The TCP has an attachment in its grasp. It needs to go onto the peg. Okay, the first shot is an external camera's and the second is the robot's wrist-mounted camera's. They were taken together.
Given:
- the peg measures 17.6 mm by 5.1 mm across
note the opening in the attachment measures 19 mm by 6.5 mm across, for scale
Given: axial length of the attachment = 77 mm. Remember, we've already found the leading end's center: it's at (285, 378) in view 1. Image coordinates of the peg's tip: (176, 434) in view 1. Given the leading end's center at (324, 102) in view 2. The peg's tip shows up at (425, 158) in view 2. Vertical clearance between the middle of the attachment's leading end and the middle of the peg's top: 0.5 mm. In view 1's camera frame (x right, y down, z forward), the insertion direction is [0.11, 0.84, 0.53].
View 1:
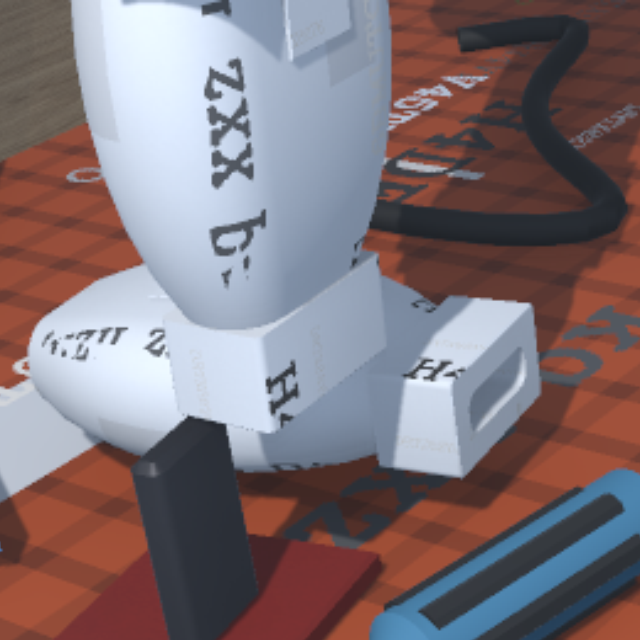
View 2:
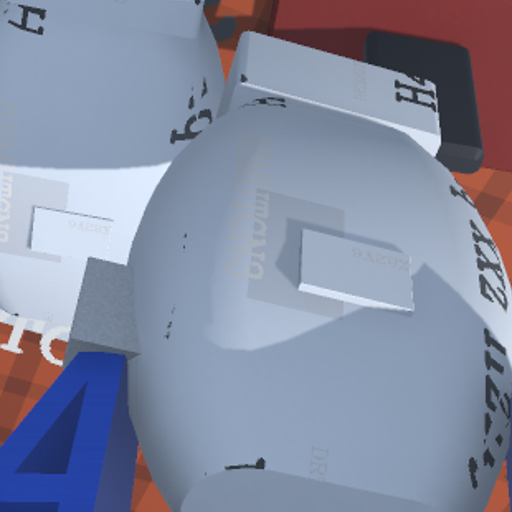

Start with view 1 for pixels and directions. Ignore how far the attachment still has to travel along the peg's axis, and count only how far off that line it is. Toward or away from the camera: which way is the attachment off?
Away from the camera
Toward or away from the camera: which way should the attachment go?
Toward the camera
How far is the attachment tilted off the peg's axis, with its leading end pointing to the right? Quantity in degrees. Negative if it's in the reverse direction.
-2
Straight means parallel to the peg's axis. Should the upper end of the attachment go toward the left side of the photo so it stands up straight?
Yes
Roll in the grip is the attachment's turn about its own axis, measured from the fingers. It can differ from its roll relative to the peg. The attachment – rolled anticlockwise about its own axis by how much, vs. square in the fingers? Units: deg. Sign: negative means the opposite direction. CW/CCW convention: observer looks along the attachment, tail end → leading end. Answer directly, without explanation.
-17
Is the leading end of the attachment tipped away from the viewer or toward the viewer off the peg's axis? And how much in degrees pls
away, 1°
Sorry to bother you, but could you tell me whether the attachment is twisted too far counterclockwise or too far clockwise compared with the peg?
Clockwise
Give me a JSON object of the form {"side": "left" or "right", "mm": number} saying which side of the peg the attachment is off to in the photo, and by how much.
{"side": "right", "mm": 15.4}
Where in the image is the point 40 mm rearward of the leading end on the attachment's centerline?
(245, 86)
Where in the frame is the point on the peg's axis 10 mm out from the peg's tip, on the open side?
(161, 364)
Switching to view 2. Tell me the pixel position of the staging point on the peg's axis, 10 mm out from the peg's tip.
(429, 200)
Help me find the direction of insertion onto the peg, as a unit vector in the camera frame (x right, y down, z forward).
[0.01, -0.69, 0.72]
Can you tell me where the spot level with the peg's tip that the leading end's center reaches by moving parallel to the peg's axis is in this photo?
(324, 99)
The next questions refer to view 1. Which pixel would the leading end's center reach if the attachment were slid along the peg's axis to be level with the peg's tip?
(286, 382)
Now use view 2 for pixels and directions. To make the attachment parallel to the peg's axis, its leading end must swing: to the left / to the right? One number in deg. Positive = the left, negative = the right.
0
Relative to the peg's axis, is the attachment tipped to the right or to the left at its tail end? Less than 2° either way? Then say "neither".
neither
